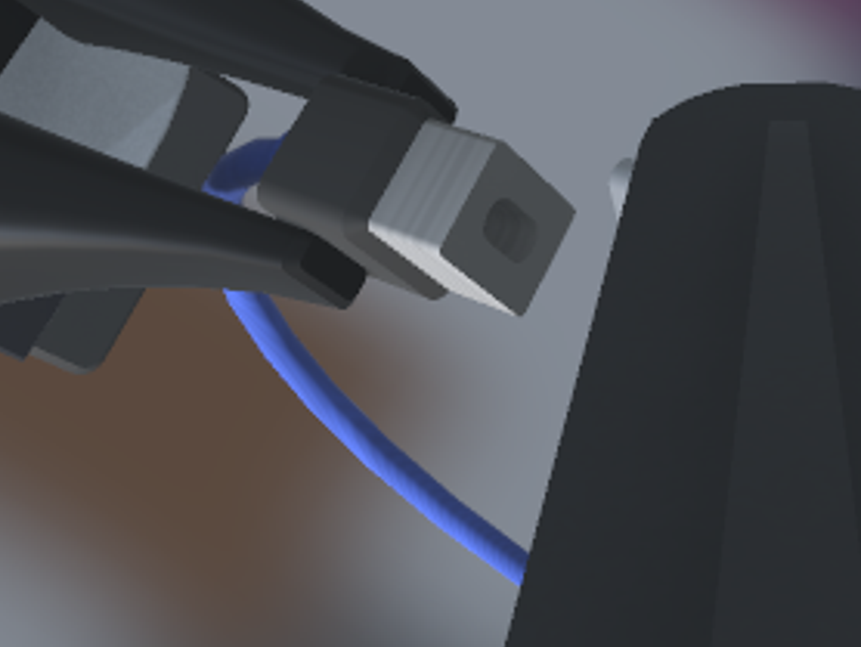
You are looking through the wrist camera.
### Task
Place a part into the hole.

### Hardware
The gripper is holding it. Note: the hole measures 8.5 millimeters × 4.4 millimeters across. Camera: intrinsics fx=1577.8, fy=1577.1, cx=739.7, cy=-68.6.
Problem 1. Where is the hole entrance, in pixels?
(511, 230)
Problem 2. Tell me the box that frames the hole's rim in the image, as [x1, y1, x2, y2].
[483, 197, 537, 262]
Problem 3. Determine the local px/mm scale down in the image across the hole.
11.0
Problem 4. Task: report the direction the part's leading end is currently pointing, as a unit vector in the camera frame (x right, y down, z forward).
[-0.85, -0.19, 0.49]
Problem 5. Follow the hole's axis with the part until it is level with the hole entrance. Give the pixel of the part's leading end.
(559, 173)
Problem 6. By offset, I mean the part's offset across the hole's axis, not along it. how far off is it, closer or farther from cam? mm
farther, 4.2 mm
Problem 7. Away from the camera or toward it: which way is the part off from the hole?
away
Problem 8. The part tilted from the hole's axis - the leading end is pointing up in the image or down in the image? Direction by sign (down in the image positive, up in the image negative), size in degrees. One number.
-1
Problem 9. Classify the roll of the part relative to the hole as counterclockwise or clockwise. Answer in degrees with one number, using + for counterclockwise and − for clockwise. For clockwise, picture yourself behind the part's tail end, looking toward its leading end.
-24
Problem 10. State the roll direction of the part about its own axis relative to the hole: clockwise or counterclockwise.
clockwise
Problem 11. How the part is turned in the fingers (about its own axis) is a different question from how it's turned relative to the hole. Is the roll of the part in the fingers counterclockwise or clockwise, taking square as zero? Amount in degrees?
counterclockwise, 15°
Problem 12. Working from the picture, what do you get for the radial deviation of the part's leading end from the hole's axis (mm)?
7.7 mm
